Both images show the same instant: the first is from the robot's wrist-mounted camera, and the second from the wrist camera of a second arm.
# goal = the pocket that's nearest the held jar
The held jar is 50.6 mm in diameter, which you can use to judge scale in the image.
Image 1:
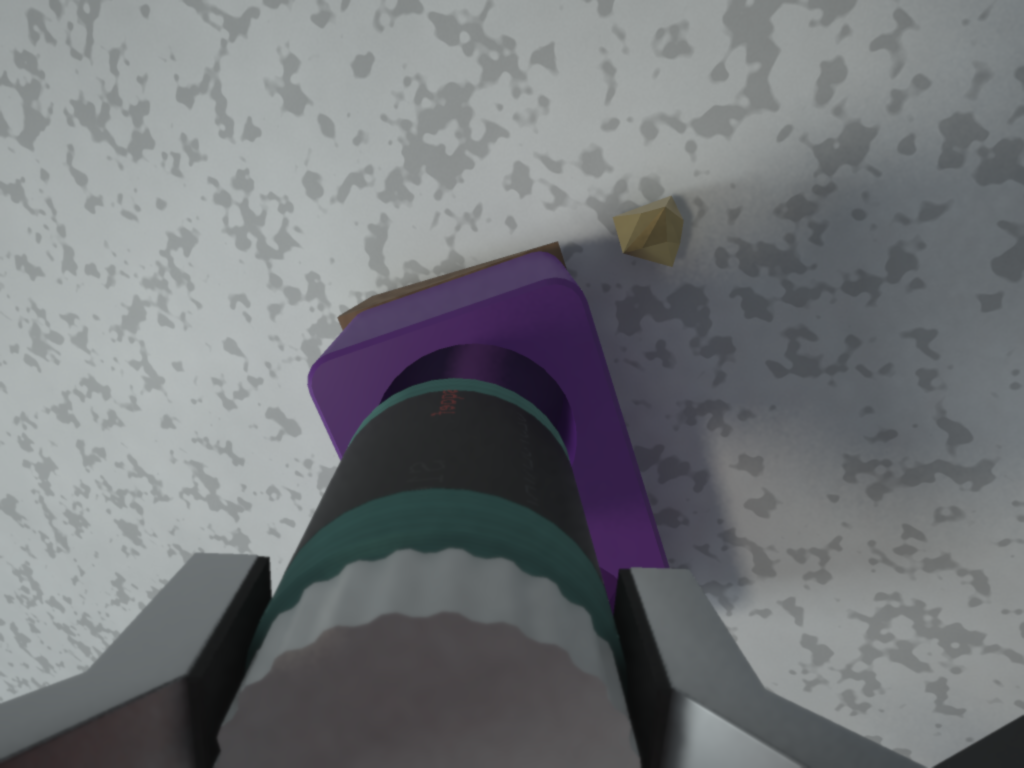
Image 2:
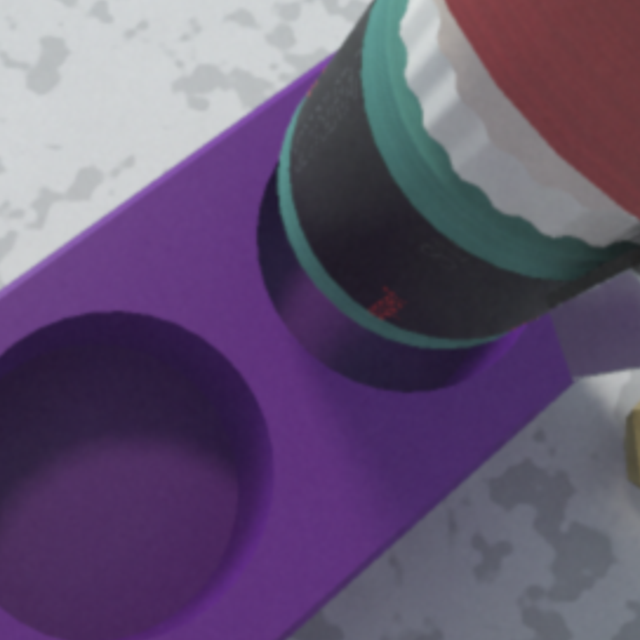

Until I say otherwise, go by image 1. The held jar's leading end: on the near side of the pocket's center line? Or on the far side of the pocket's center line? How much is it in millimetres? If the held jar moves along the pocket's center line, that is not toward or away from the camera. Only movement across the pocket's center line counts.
far side, 1.0 mm
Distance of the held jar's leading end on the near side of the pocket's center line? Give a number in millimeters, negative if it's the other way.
-1.0
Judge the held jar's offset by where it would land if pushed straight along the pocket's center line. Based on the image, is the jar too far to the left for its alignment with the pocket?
Yes
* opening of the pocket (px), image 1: (475, 442)
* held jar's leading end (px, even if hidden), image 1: (458, 484)
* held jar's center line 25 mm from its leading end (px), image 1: (452, 543)
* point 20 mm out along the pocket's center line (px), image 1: (473, 477)
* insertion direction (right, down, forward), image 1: [-0.03, -0.31, 0.95]
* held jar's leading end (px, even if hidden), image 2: (431, 193)
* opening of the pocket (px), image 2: (403, 242)
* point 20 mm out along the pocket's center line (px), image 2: (438, 214)
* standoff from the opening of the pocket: 22.1 mm
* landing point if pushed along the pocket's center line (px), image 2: (393, 226)
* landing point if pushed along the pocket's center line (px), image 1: (462, 445)
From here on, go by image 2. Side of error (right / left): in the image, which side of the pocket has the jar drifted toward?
Left
